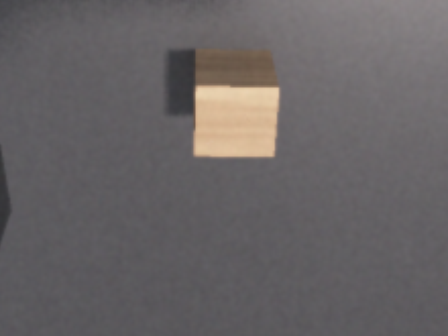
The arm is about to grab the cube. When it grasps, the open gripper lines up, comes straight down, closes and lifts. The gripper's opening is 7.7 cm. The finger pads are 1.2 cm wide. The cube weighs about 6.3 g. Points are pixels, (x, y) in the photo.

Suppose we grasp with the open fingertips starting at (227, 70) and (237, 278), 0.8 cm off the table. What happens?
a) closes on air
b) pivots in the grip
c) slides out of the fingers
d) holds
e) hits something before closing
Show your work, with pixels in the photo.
Way in: a finger hits the cube at (209, 90).
Answer: e
